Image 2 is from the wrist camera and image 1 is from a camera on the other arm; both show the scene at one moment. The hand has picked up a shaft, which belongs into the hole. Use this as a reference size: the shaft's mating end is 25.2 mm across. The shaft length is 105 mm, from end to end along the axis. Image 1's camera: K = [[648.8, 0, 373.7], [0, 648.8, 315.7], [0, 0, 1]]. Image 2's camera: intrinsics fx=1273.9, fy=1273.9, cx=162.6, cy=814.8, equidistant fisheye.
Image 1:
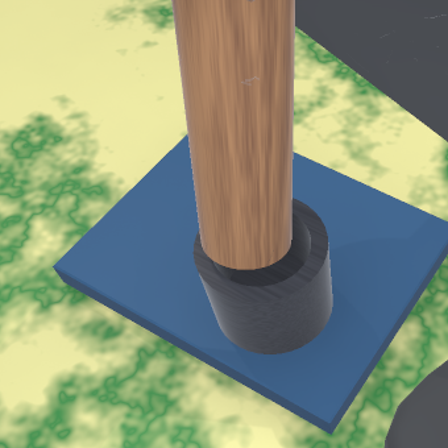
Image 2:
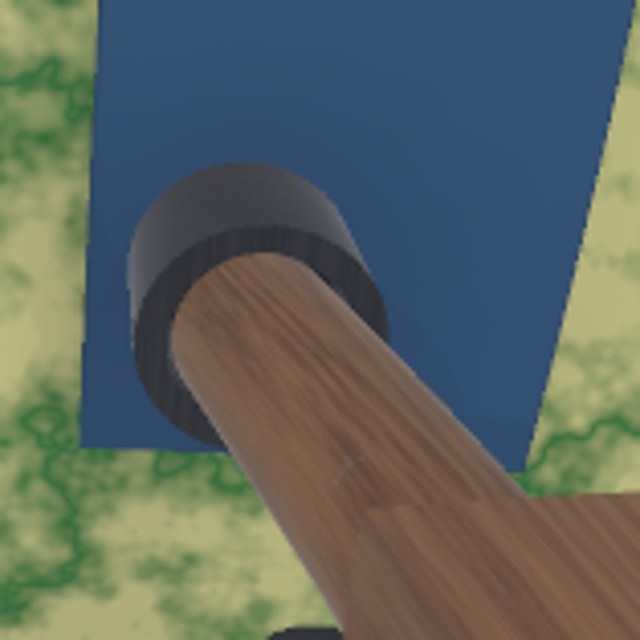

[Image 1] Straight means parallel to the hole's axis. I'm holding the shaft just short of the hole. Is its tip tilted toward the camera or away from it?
Toward the camera.
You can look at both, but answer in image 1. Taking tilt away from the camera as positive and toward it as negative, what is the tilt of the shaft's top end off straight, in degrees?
+10°
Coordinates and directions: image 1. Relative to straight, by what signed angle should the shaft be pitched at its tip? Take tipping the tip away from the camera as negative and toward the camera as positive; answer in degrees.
-10°
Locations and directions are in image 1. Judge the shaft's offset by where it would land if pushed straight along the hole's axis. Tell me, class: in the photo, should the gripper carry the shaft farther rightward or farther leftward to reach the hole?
It should carry it farther rightward.
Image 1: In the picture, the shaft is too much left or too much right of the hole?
Too much left
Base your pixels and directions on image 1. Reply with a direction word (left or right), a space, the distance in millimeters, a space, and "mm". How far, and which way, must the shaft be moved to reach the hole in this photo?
right 4 mm
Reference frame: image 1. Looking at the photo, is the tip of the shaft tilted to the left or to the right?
To the left.
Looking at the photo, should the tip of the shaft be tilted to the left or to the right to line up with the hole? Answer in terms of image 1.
To the right.
